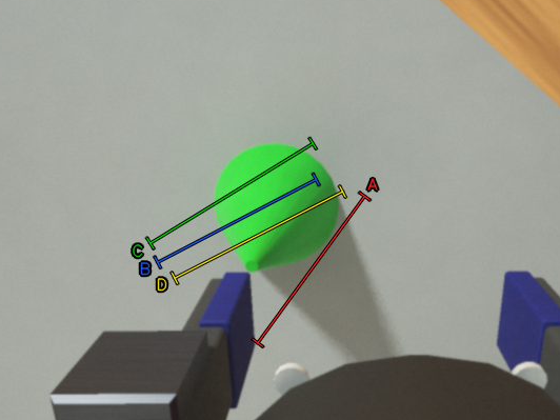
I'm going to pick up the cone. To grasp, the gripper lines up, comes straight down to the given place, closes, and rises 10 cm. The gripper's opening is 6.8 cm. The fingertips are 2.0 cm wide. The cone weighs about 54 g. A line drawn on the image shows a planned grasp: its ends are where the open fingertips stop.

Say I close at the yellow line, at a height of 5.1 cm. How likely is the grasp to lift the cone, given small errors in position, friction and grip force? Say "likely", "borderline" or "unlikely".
likely
